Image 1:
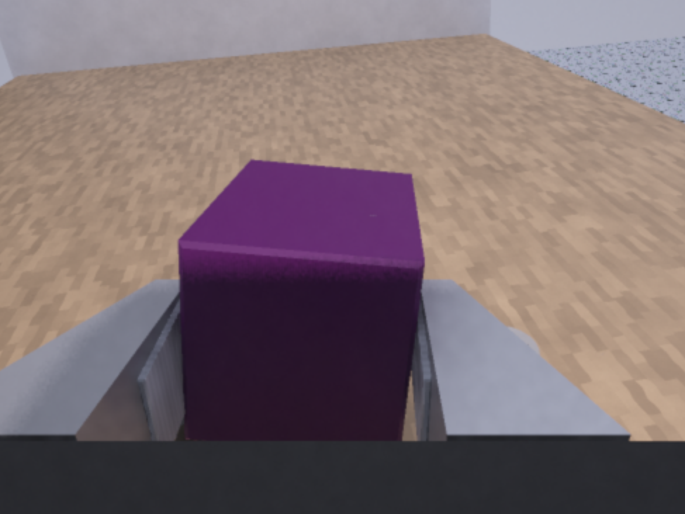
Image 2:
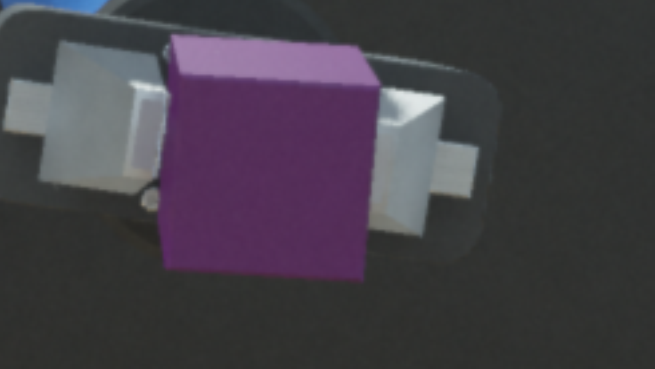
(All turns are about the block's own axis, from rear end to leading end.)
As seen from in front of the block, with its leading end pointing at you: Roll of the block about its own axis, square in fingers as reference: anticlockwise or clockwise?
anticlockwise
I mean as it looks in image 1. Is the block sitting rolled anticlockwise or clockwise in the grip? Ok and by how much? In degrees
5° clockwise
